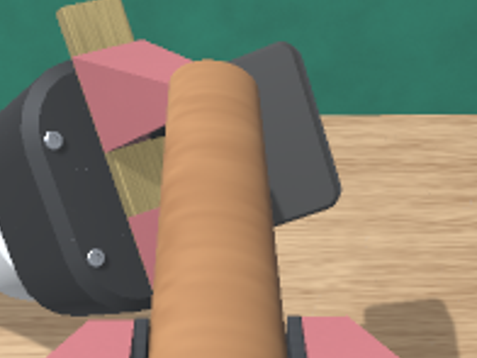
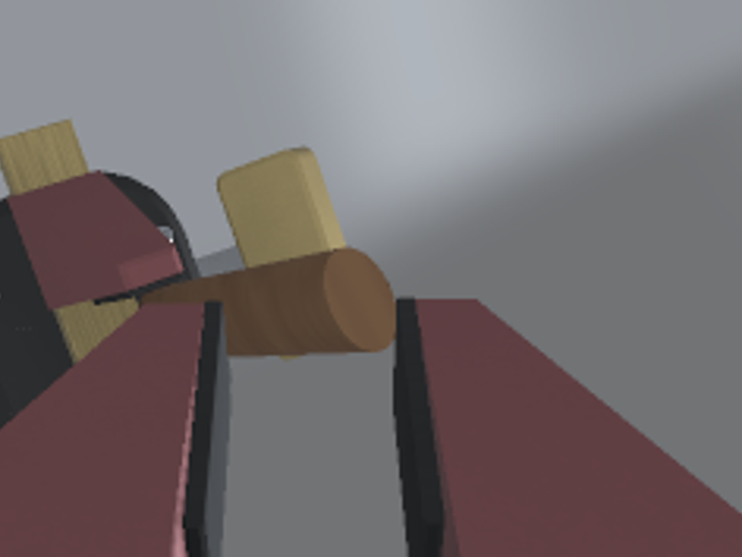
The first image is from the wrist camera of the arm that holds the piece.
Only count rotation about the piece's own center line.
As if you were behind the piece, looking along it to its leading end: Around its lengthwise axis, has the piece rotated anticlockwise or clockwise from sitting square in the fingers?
clockwise
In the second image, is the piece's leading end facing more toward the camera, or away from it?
toward
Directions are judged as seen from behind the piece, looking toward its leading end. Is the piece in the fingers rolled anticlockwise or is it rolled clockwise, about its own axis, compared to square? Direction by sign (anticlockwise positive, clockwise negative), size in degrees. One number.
-10
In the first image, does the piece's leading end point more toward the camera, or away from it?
away
